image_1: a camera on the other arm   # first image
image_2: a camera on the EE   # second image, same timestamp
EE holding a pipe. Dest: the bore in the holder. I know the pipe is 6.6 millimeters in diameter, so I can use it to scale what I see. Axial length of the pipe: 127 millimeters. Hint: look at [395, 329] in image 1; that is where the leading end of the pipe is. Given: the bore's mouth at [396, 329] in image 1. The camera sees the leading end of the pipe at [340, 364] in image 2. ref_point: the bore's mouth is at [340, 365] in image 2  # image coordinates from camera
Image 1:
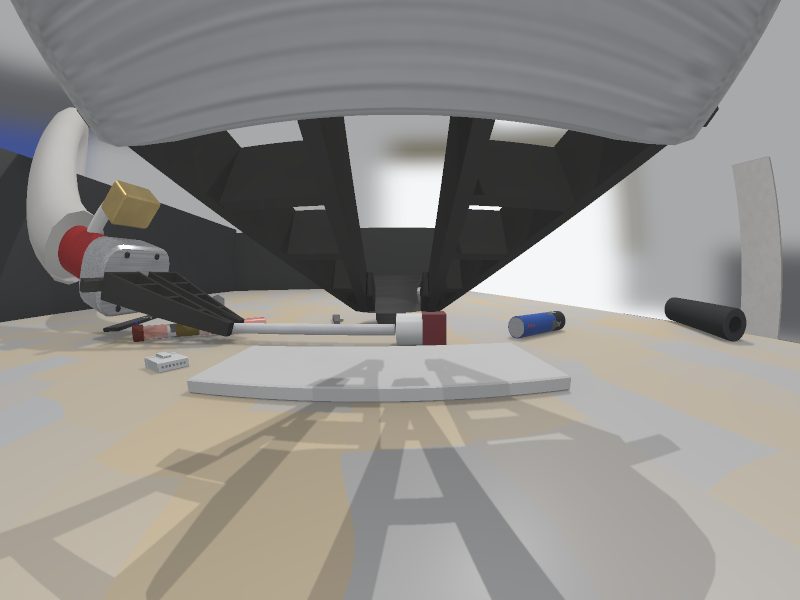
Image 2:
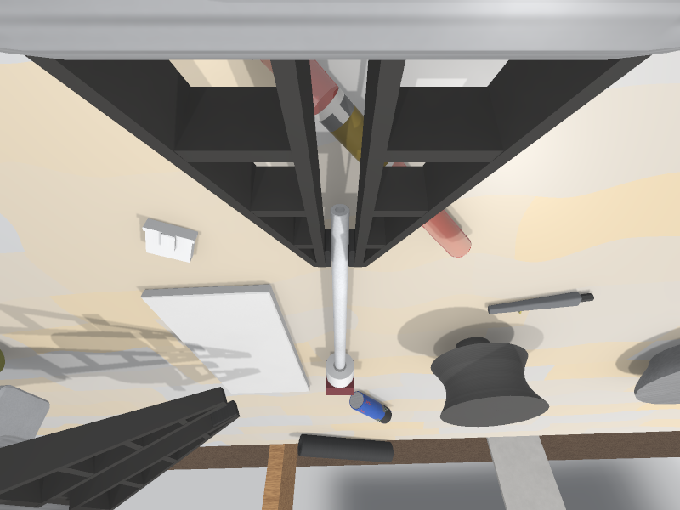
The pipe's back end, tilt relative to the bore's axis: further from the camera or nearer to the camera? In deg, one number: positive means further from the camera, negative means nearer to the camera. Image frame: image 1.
0
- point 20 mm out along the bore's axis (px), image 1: [362, 329]
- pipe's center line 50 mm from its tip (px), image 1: [311, 329]
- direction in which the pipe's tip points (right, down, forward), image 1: [1.00, -0.01, -0.05]
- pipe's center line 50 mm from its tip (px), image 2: [340, 324]
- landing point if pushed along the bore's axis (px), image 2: [340, 364]
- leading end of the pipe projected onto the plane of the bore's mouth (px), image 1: [396, 329]
